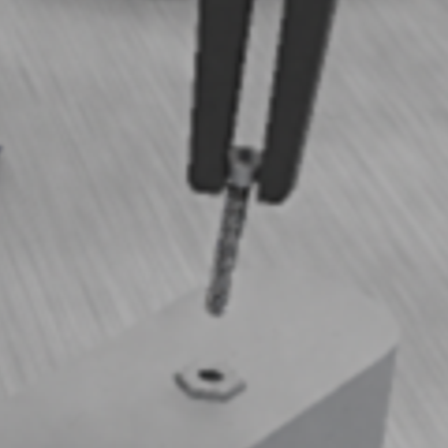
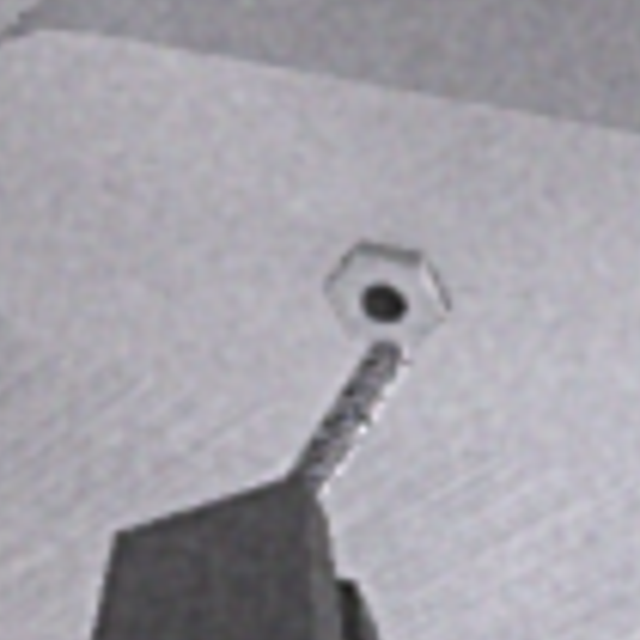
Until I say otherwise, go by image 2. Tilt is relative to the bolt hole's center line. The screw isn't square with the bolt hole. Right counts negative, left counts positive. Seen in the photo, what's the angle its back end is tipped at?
7.1°
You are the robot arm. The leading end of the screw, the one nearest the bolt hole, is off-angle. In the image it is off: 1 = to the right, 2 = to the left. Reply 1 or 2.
1
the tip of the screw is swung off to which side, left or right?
right
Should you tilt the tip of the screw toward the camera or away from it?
away
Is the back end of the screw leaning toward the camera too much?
No
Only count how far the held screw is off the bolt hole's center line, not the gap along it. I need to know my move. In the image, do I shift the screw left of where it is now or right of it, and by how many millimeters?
Left of it, 1.8 mm
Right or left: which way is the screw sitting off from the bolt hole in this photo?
right
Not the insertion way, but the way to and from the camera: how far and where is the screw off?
2.3 mm too close to the camera
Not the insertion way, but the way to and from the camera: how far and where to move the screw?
2.3 mm farther from the camera
